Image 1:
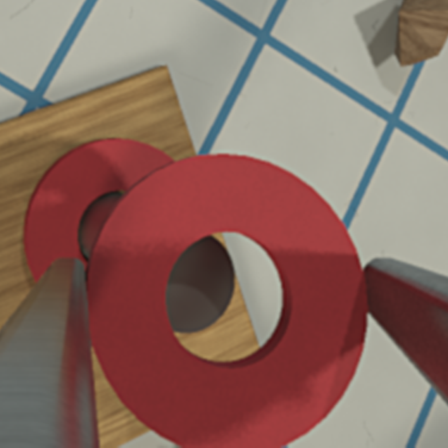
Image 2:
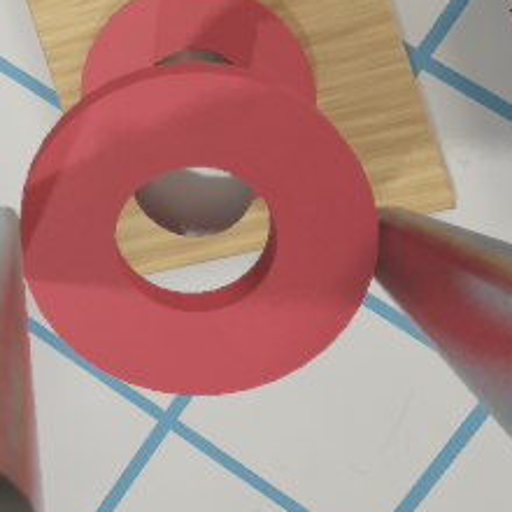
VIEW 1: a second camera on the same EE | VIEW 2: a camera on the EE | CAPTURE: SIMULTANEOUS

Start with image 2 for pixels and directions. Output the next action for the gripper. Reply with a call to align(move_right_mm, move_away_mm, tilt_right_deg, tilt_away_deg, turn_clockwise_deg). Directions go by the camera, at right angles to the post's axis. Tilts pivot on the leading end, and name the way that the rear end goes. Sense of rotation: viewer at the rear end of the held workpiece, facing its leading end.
align(-0.3, -1.9, -9, -7, 0)
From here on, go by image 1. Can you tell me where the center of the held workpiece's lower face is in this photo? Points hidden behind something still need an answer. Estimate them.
(221, 294)
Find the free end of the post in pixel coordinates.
(189, 281)
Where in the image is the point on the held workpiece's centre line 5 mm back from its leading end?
(228, 298)
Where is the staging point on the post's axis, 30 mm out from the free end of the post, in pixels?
(251, 323)
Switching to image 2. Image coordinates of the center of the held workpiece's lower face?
(190, 223)
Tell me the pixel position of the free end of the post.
(191, 176)
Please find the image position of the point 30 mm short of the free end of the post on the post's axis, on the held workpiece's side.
(188, 243)
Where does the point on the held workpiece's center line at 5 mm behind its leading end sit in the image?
(195, 239)
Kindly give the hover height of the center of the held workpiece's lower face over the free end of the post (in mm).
17.5 mm
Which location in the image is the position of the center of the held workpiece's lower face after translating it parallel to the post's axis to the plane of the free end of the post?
(192, 186)
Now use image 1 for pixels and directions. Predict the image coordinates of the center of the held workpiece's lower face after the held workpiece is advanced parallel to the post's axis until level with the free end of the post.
(188, 272)
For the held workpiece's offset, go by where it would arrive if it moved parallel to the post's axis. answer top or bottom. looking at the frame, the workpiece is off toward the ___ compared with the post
top
